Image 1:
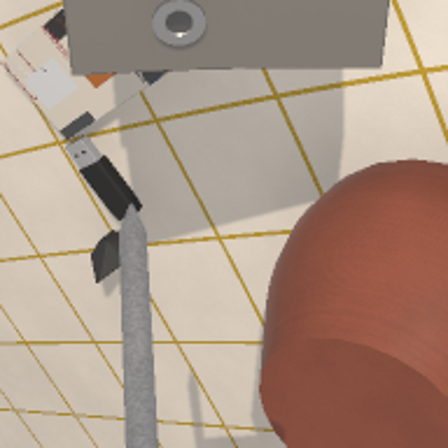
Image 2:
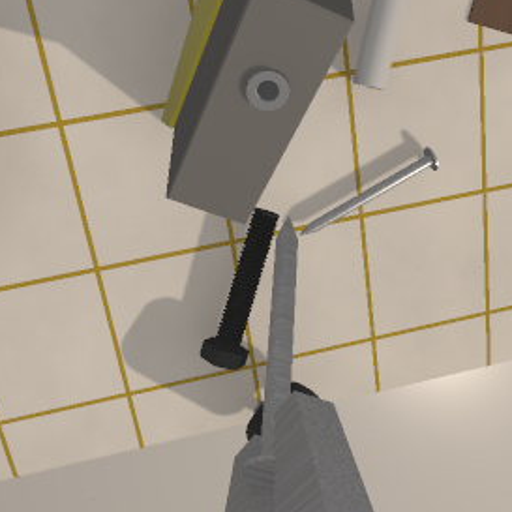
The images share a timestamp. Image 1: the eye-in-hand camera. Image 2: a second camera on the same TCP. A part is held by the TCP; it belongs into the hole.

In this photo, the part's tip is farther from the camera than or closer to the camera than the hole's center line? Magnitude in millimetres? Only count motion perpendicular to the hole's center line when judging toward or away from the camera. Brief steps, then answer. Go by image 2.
Image 2: tip at [288, 217], hole at [267, 91]
Image 1: tip at [131, 205], hole at [179, 23]
Let g be the gap along the axis, d the offset away from image 2's camera, and s the offset to the right in image 2
s ≈ 4.7 mm
In image 2 it looks 25.9 mm out along the axis: 0.52 g + 0.85 d - 0.02 s = 25.9
In image 1 it looks 31.8 mm out along the axis: 0.49 g - 0.33 d - 0.81 s = 31.8
Solving: g = 66.0 mm, d = -9.8 mm
=> closer, 9.8 mm
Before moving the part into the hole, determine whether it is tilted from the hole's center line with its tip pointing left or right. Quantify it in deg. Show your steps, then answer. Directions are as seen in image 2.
Tip at [288, 217]
50 mm back along its center line: [277, 400]
If it were straight, that would be at [292, 401]
The difference has a component of 15.8 px left
At about 5.5 px/mm, that's 15.8 / 5.5 = 2.9 mm
Its rear end leans asin(2.9 / 50) = 3° that way, so its tip points right
=> right, 3°
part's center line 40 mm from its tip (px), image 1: [139, 384]
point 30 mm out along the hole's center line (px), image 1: [185, 92]
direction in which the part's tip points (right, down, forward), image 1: [-0.03, -0.83, 0.55]
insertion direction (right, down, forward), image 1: [0.00, -0.81, 0.59]
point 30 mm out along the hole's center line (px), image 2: [267, 156]
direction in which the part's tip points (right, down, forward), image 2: [0.06, -0.81, 0.59]
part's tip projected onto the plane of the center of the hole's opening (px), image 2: [284, 56]
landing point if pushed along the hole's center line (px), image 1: [130, 25]
